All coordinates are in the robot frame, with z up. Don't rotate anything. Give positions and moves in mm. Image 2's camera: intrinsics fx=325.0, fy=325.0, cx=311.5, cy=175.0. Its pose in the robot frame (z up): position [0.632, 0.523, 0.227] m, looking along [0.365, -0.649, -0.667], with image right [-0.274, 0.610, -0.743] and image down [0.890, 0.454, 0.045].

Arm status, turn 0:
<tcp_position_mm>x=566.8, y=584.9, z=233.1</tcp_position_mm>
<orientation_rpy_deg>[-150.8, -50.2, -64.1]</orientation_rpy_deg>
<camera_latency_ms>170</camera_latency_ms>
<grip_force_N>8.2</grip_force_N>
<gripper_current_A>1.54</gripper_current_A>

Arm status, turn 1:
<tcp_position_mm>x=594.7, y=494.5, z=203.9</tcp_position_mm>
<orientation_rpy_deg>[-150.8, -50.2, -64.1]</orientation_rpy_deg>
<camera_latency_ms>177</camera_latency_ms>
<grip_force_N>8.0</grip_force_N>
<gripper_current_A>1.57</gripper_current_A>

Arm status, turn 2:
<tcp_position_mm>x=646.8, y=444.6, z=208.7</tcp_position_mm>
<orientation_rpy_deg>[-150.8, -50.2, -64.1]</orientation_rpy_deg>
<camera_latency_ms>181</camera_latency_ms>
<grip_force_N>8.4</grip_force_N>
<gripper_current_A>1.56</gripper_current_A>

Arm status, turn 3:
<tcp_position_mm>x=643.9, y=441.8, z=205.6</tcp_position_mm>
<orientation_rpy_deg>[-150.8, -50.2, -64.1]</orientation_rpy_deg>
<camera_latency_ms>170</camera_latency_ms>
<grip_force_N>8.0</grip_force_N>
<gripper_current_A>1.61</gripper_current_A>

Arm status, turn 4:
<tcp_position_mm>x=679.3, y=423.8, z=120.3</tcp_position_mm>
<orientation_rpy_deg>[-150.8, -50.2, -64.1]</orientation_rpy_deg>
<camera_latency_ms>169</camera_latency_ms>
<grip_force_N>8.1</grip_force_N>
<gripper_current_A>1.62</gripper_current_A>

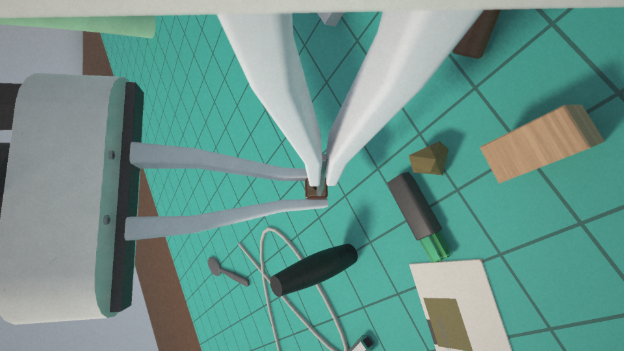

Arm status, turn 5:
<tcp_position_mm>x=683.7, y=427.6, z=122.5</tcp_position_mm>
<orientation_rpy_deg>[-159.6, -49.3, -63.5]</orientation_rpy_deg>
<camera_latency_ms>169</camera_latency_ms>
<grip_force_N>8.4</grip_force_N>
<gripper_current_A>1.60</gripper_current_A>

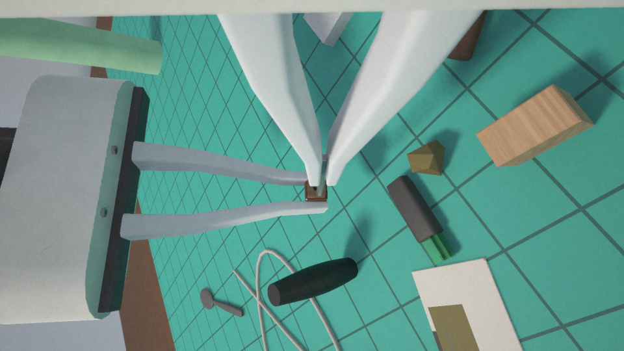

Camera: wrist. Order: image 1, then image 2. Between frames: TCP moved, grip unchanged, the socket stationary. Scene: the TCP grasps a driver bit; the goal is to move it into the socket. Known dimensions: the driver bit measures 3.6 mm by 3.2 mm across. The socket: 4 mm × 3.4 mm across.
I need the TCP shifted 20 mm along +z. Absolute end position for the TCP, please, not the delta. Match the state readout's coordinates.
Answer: x=683.7, y=427.6, z=142.5

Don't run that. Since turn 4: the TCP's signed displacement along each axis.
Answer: x=4.4, y=3.8, z=2.2
